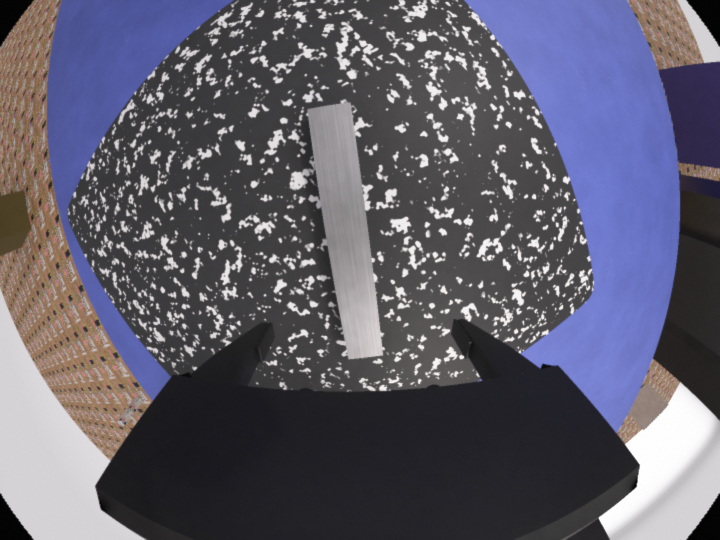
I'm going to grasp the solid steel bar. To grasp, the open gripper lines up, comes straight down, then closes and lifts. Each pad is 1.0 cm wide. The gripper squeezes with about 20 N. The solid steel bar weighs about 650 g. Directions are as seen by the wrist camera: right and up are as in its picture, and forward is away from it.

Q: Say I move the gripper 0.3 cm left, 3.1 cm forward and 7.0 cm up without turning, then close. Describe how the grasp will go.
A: It's held firmly, and lifts cleanly.

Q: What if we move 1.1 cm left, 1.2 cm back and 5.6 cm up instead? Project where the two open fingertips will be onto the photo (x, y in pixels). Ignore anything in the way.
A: [245, 220] and [439, 216]

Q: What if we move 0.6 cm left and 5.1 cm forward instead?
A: [288, 314] and [420, 312]
